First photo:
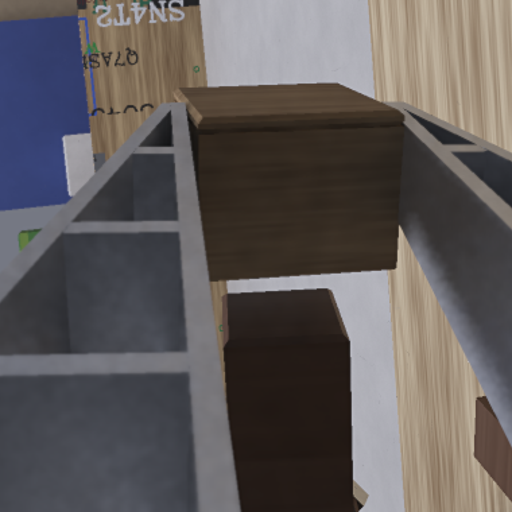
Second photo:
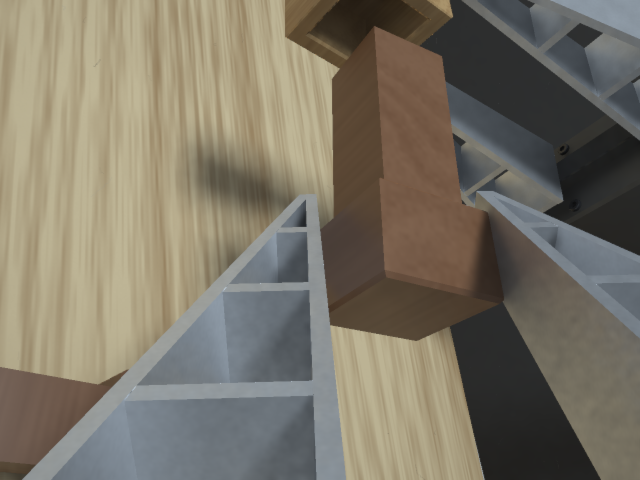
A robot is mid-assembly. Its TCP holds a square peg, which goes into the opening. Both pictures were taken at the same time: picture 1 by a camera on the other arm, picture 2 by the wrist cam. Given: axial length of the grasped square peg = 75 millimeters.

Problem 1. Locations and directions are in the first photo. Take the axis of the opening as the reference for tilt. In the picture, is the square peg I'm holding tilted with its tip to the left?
Yes

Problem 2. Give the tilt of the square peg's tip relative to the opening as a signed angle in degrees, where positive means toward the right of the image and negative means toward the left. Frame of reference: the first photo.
-3°

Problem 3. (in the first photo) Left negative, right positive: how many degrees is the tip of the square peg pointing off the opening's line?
-3°

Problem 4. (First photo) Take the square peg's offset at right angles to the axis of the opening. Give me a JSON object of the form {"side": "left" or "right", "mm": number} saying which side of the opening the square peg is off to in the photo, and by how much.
{"side": "right", "mm": 1.2}

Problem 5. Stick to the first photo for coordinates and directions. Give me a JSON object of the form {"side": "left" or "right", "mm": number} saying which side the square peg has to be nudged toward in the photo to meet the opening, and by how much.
{"side": "left", "mm": 1.2}

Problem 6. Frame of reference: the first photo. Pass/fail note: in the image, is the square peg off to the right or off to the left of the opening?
Off to the right

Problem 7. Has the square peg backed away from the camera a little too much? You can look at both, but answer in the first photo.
No
